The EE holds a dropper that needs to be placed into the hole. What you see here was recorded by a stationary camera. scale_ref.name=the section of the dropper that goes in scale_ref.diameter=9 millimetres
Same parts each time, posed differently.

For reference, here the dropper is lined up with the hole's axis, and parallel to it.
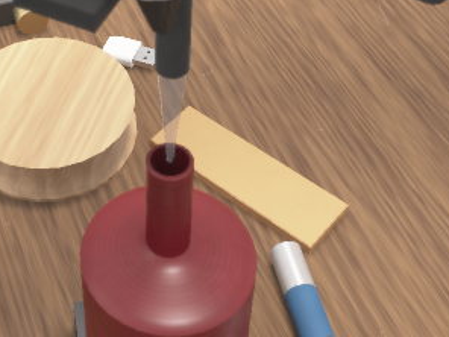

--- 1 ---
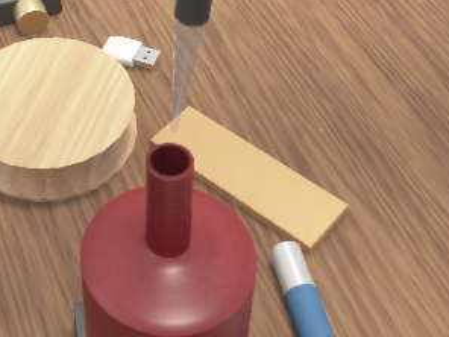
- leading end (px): (173, 130)

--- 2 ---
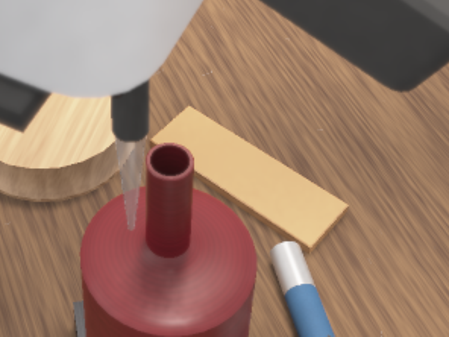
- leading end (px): (131, 227)

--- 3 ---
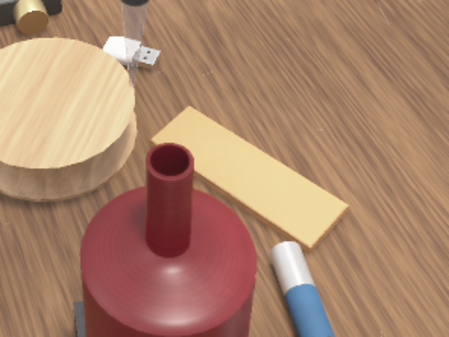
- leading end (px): (132, 85)

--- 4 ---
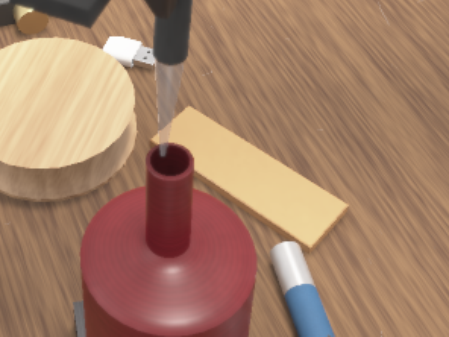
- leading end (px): (162, 153)

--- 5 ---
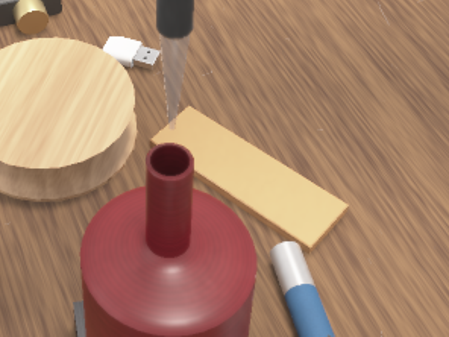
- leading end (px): (172, 127)

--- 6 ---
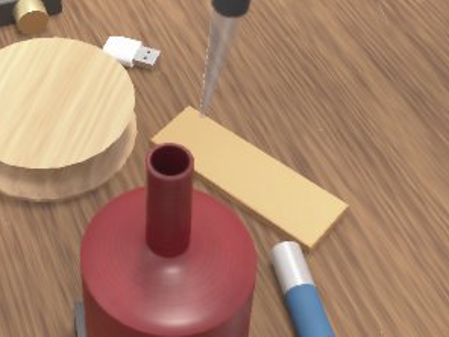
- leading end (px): (202, 116)

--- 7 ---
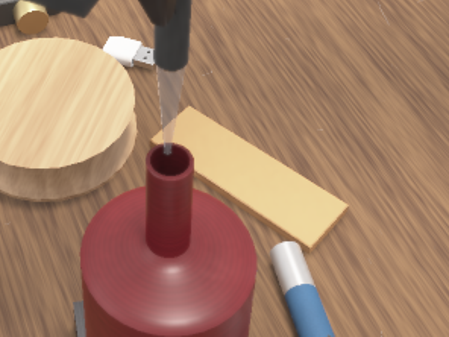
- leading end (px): (167, 152)
